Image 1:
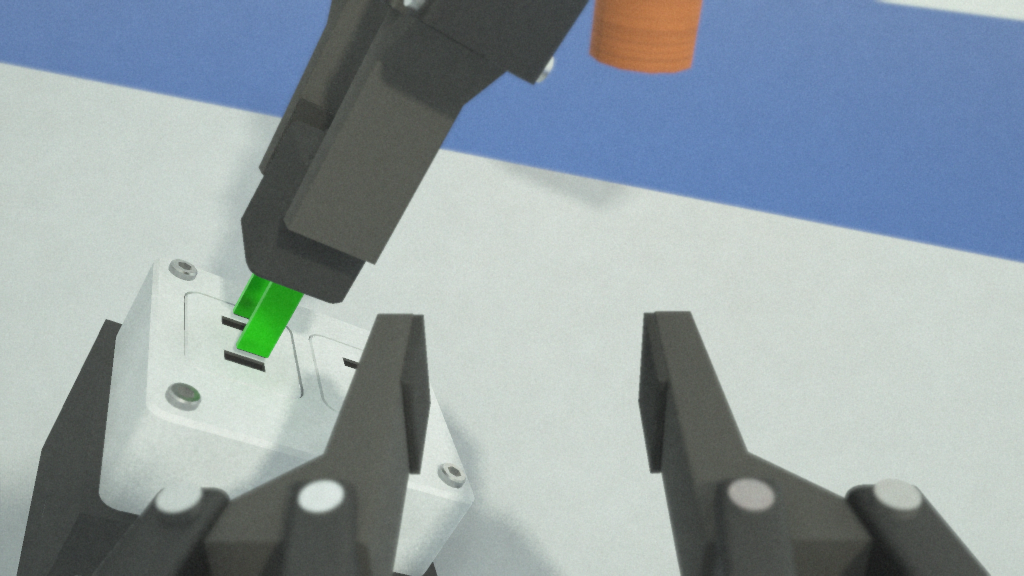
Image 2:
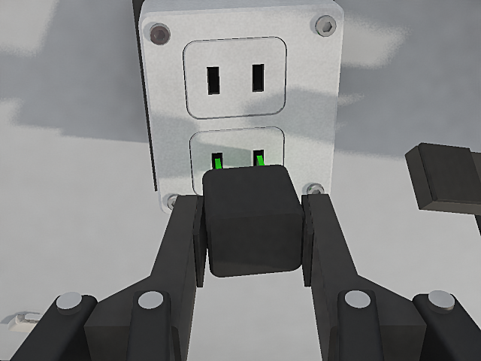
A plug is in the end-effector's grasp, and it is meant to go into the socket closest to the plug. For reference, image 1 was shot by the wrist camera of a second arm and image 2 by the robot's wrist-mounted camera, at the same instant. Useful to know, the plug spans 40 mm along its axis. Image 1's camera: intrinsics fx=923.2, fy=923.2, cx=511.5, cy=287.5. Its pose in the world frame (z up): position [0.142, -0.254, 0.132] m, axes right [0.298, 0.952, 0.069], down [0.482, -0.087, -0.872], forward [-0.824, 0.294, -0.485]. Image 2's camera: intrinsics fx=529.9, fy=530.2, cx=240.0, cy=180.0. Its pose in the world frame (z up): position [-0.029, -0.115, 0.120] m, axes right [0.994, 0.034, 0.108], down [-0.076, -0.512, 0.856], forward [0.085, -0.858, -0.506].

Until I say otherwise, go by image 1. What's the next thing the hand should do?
It's lined up and straight, so push it straight in.
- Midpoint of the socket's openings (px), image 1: (242, 343)
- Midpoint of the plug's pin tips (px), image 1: (249, 334)
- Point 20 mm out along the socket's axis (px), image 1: (289, 259)
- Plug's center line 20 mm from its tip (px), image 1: (295, 250)
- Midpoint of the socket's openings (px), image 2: (237, 163)
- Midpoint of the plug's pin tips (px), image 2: (238, 165)
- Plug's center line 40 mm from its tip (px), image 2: (256, 245)
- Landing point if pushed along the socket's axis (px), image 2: (237, 162)
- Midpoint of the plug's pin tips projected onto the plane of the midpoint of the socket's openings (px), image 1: (244, 343)
